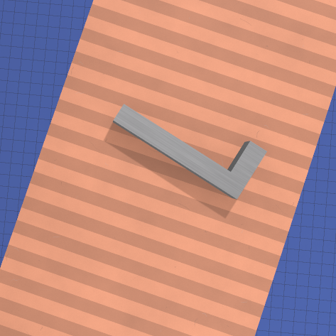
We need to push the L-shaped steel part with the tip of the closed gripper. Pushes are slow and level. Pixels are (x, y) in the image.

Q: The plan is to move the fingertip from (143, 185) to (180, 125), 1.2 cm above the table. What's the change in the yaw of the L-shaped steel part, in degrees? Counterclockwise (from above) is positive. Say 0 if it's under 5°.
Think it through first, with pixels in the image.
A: In the image, it goes mostly up.
The center of mass is at (192, 153).
The push's line passes left of the center of mass.
Pushing up, left of the center of mass, turns it clockwise.
Answer: -28
